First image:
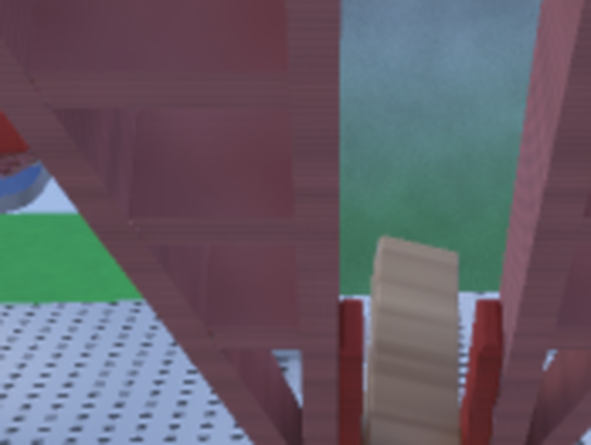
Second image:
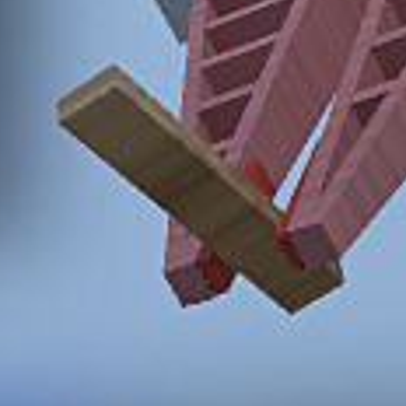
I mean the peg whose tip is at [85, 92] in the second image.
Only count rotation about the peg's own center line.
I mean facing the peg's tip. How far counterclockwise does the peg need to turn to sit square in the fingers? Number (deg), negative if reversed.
-12.3

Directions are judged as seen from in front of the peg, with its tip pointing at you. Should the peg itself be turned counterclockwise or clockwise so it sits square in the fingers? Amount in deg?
12.3° clockwise
